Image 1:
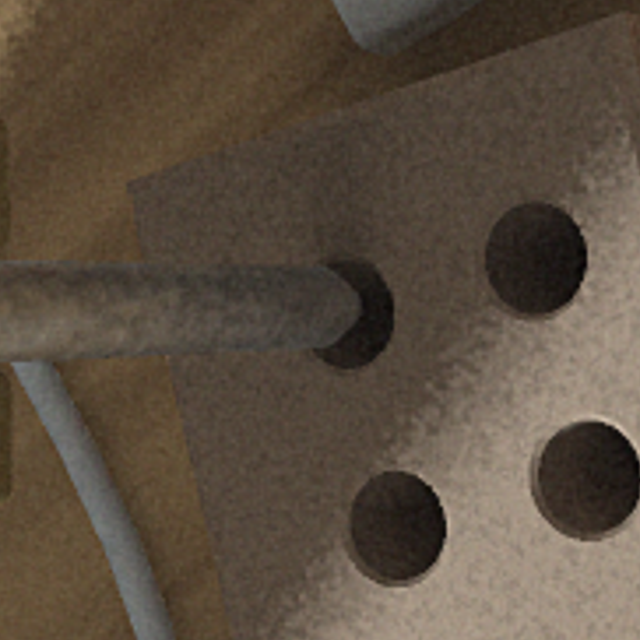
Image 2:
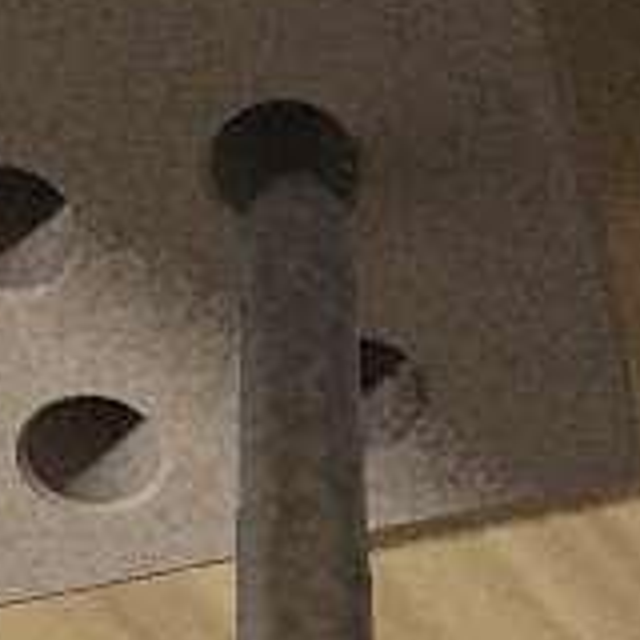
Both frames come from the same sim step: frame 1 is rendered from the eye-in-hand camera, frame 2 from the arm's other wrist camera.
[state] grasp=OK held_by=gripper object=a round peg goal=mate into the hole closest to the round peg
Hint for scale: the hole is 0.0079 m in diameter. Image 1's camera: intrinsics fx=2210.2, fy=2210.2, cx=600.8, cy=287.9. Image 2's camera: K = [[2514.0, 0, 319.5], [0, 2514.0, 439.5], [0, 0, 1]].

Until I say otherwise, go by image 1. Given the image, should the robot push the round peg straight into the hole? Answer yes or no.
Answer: Yes. It's lined up and straight, so push it straight in.
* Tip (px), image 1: (340, 307)
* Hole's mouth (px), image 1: (343, 314)
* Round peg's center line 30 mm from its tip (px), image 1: (82, 310)
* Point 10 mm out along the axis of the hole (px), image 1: (269, 319)
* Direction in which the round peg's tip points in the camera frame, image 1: [0.40, 0.00, 0.92]
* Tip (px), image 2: (295, 197)
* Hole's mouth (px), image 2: (284, 170)
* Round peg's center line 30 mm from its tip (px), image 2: (303, 573)
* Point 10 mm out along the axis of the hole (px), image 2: (281, 277)
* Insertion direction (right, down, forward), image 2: [0.00, -0.61, 0.79]
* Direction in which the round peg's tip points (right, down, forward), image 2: [-0.02, -0.61, 0.79]
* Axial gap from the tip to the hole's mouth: 2 mm
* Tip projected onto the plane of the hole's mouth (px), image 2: (295, 181)
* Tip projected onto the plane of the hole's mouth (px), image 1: (351, 306)

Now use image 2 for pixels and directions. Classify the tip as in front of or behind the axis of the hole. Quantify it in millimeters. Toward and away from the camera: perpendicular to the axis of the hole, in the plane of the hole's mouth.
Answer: Behind, 1 mm

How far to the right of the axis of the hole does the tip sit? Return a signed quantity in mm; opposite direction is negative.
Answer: +1

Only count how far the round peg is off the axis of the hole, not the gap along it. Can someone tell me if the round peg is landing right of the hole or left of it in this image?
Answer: It's landing right of it.
